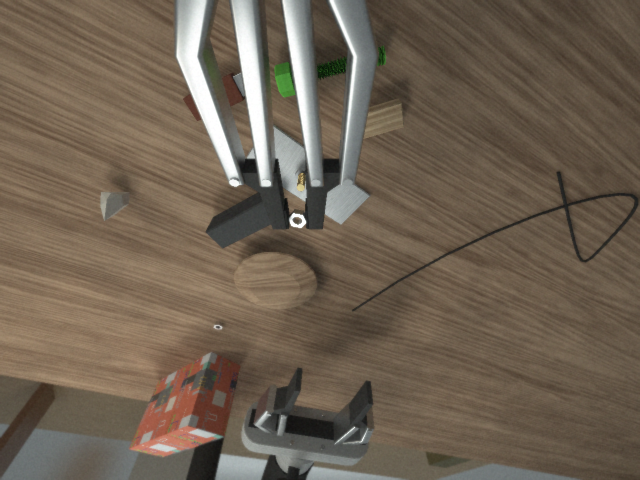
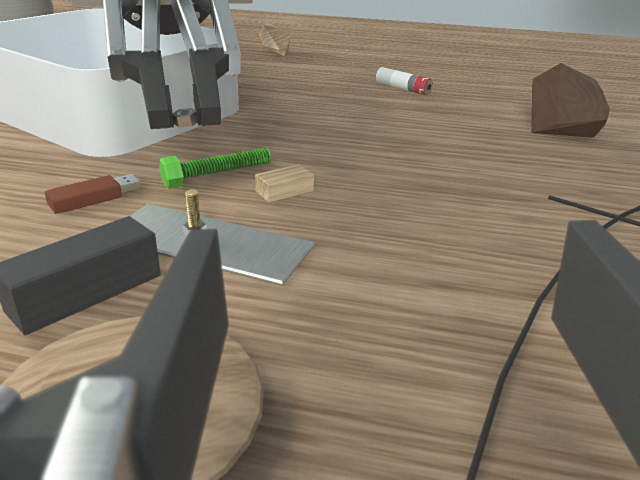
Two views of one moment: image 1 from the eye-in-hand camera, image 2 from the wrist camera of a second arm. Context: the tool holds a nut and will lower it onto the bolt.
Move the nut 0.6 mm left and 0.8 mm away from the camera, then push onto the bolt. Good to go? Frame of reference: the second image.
No. Tilt the nut's rear end 7° right, pivoting on its leading end. Then make that move, and push it straight on.

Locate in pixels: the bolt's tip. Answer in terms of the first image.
(300, 187)

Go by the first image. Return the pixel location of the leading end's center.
(298, 215)

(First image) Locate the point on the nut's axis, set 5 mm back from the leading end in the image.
(297, 220)

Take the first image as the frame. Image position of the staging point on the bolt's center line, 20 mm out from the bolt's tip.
(299, 202)

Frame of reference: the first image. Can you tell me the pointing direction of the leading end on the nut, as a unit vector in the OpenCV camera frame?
[0.12, -0.64, 0.76]

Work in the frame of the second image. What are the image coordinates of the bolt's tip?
(191, 192)

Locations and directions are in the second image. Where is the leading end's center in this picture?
(186, 123)

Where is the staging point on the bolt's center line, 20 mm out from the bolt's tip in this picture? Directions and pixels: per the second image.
(187, 152)

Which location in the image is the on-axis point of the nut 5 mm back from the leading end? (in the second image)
(184, 112)

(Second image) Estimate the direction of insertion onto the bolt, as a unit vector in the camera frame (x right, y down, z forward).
[-0.03, 0.86, 0.51]

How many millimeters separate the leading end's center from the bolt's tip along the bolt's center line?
33.9 mm

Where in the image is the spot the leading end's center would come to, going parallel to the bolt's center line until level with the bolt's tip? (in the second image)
(192, 192)

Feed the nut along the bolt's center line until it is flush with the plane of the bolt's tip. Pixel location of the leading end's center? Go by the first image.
(301, 188)

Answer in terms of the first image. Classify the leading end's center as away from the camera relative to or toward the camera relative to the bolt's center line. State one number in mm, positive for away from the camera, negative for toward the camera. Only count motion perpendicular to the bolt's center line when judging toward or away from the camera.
0.7
